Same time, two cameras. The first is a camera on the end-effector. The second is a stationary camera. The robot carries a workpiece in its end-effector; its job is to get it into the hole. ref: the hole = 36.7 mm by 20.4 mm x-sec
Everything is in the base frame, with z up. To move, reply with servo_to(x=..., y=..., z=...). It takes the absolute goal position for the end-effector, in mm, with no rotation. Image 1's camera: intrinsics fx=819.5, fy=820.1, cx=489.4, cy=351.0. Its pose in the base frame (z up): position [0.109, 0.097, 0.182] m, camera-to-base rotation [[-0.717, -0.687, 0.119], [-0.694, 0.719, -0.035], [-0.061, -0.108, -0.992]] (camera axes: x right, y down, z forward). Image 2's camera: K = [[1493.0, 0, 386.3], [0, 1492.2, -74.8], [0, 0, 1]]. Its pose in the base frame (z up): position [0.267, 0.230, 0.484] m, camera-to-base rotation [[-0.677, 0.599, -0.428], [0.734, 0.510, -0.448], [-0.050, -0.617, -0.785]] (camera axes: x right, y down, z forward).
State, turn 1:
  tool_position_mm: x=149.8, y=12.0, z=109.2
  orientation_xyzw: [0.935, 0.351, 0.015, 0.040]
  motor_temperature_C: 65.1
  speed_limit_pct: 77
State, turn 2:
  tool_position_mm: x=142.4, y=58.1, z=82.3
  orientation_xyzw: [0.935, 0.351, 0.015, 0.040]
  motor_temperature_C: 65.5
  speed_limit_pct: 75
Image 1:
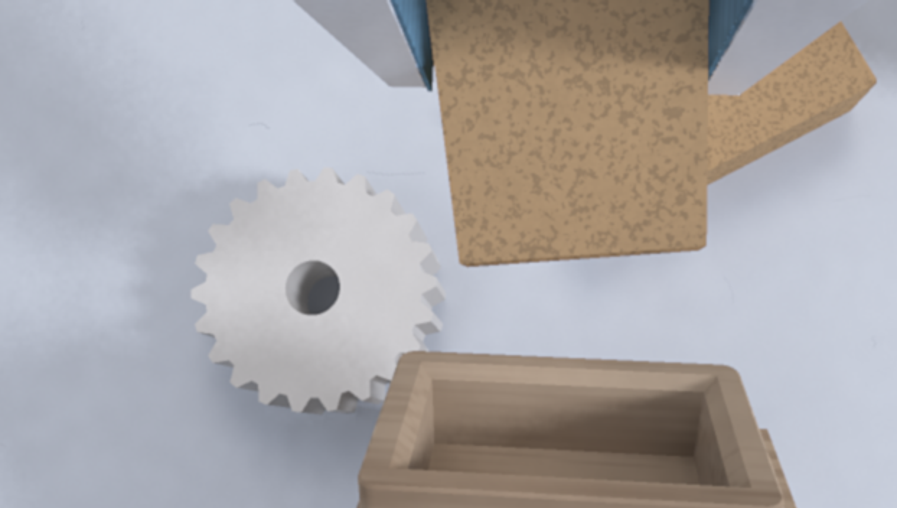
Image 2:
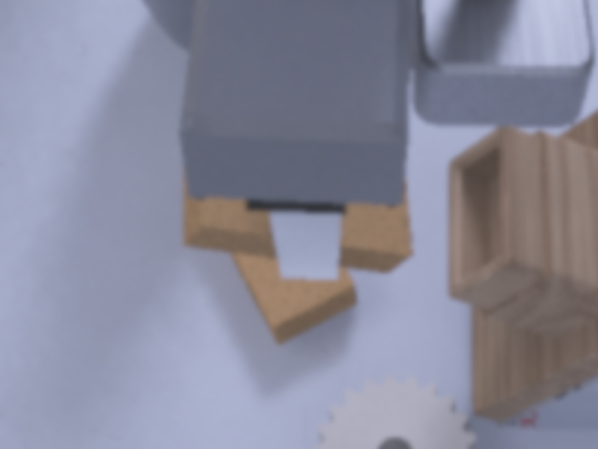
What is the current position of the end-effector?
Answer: x=142.4, y=58.1, z=82.3

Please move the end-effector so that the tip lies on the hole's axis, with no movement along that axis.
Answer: servo_to(x=135.8, y=67.1, z=97.8)

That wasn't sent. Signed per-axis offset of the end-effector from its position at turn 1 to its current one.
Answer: x=-7.4, y=46.1, z=-26.9
